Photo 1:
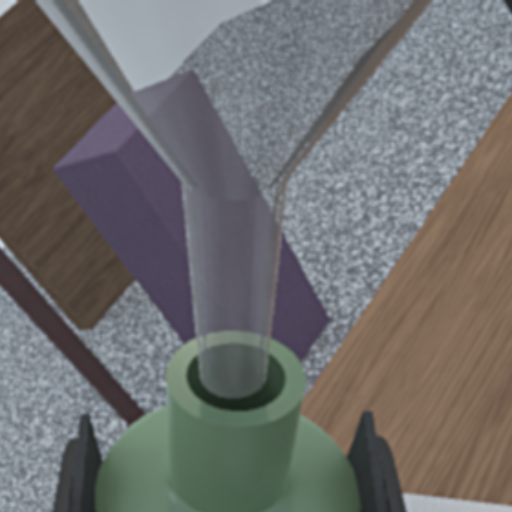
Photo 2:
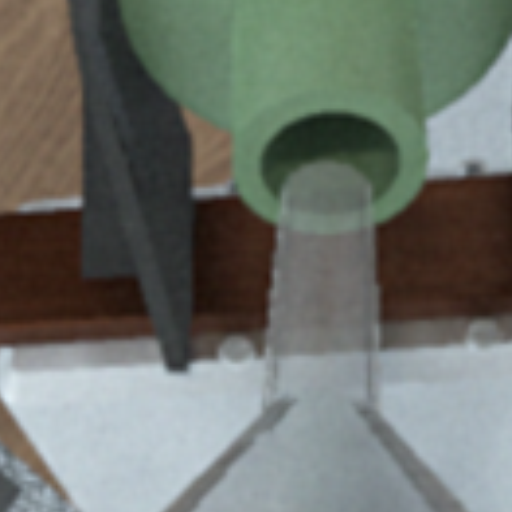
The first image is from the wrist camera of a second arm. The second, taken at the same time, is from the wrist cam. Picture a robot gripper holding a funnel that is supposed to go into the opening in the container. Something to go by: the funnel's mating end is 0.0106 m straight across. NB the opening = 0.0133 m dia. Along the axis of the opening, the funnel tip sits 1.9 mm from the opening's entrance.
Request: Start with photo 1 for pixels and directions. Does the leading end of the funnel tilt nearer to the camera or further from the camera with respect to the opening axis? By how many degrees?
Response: 0 deg
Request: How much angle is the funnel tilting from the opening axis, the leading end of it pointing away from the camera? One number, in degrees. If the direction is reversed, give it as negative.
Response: 0
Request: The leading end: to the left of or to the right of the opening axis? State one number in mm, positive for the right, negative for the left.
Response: 0
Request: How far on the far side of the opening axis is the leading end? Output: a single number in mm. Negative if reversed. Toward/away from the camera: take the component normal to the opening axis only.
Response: -2
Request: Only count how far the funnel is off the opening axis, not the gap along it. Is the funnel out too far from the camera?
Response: No
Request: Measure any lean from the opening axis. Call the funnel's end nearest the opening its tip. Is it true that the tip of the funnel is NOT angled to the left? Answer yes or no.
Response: yes
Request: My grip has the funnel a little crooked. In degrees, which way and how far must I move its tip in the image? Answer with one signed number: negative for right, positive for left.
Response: 3°
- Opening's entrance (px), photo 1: [235, 375]
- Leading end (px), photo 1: [233, 375]
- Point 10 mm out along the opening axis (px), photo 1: [240, 314]
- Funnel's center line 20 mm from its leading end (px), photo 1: [234, 235]
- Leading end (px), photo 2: [326, 195]
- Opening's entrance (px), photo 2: [330, 165]
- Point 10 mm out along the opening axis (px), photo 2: [333, 245]
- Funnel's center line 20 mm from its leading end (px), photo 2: [322, 362]
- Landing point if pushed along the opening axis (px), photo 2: [326, 180]
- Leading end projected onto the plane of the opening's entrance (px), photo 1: [232, 385]
